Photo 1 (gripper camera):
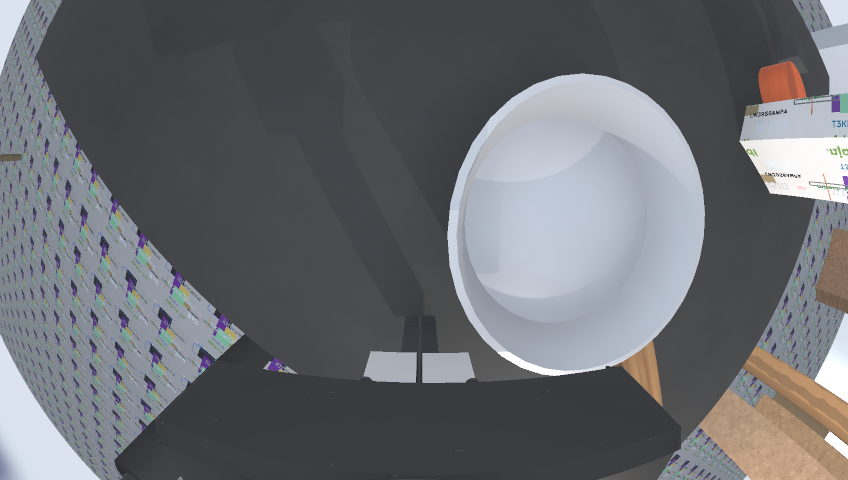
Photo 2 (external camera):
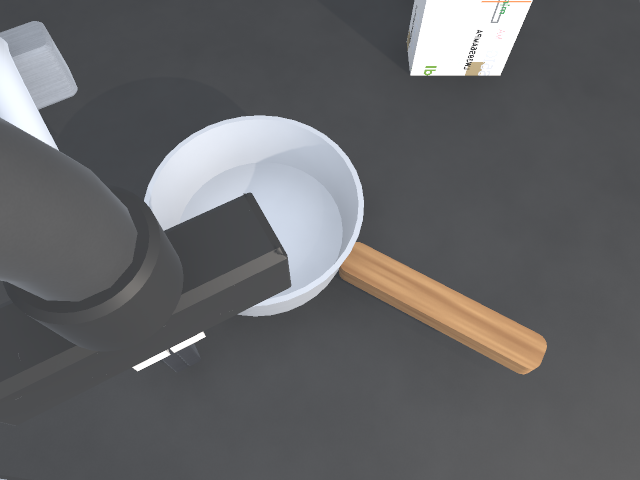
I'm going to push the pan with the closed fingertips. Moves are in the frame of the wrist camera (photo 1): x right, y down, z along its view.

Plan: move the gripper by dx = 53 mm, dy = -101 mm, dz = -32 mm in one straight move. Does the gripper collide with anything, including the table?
Yes

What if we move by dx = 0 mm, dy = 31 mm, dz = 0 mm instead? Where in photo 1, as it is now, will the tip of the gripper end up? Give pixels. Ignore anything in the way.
(420, 378)

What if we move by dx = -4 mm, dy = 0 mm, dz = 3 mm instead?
(411, 325)

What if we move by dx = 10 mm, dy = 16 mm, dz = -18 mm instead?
(439, 367)

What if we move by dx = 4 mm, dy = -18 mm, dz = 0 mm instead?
(426, 295)
